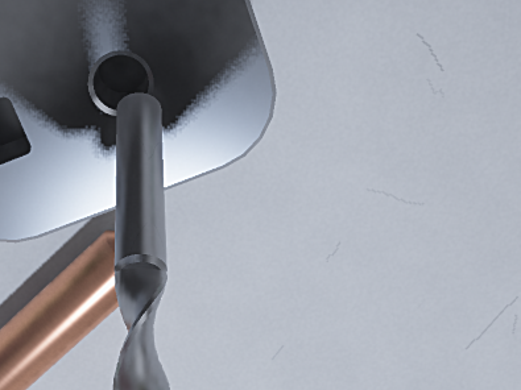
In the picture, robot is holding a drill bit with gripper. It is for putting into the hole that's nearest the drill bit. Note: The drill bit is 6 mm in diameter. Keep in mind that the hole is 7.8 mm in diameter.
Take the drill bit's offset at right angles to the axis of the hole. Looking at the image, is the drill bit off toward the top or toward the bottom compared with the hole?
It's off toward the bottom of the image.
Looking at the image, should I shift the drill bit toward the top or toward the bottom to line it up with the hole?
Shift it toward the top of the image.
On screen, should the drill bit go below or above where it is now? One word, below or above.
above
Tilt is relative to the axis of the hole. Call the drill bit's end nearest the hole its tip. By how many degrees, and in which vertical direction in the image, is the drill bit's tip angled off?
31° up
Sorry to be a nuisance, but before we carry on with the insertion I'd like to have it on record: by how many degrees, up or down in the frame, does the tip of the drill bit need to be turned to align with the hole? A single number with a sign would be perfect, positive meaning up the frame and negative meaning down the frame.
-31°
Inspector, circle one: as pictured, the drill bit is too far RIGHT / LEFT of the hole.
Right
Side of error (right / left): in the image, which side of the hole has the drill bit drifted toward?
Right
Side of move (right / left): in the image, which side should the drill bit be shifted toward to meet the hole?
Left
